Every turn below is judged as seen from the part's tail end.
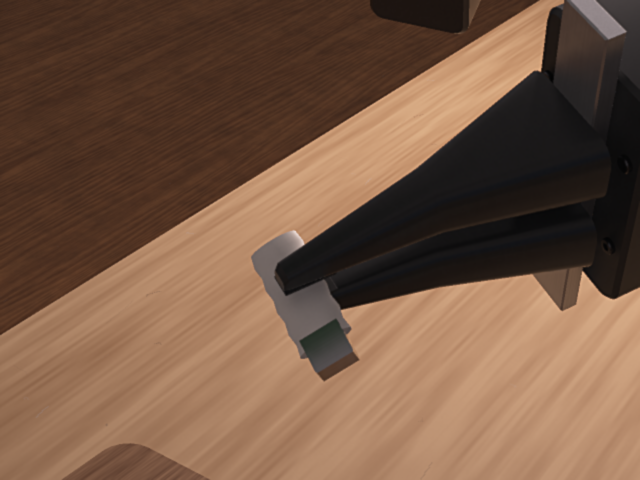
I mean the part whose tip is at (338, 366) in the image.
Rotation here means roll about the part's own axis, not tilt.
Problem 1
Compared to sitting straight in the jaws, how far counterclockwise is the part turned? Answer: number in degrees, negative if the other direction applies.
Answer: -19
